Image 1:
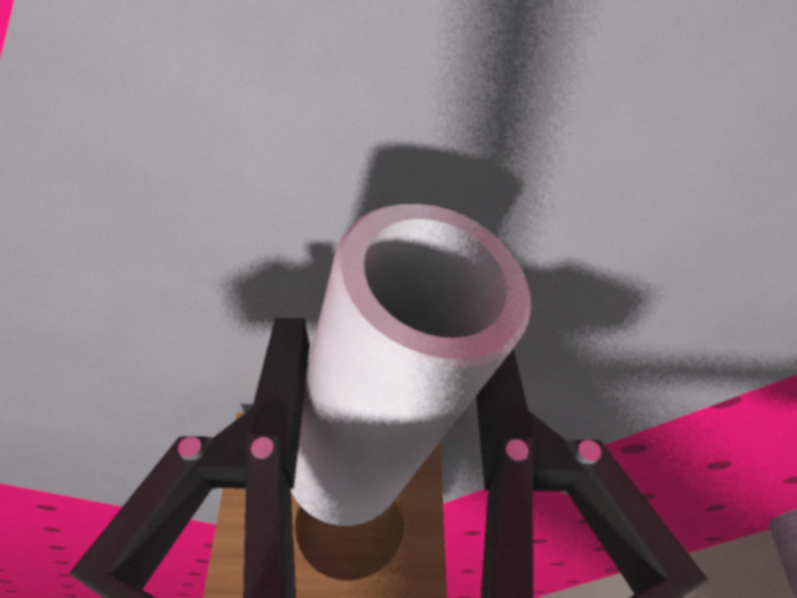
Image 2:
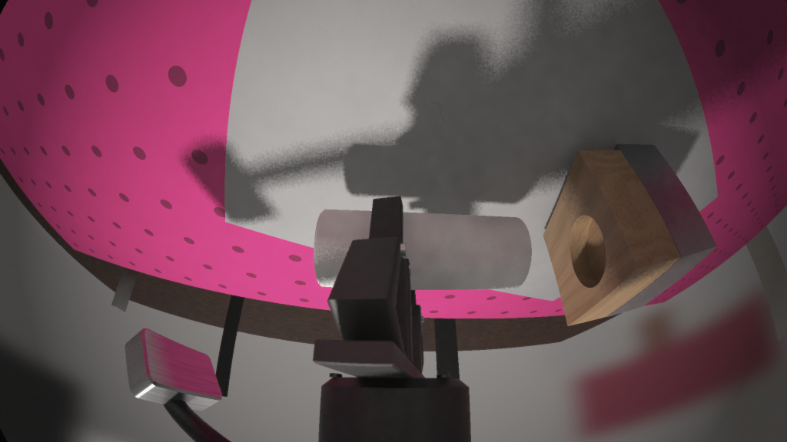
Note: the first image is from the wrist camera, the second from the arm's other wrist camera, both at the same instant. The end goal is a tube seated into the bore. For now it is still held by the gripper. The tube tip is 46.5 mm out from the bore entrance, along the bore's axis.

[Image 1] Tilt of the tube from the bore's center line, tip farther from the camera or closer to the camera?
farther
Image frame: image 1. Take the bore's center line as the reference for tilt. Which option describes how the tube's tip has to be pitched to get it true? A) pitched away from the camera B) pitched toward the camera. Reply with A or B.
B
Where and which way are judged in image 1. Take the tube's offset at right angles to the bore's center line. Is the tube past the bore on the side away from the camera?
Yes
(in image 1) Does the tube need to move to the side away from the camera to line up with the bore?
No
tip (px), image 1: (345, 464)
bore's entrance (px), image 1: (349, 521)
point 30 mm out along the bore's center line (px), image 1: (345, 496)
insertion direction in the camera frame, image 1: [-0.01, 0.59, 0.81]
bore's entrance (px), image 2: (586, 251)
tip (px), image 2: (513, 252)
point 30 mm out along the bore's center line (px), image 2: (542, 258)
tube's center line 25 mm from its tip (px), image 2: (472, 252)
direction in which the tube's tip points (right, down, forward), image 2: [1.00, 0.04, 0.06]
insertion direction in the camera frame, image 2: [0.99, -0.09, -0.12]
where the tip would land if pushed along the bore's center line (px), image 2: (583, 243)
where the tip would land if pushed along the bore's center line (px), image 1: (351, 507)
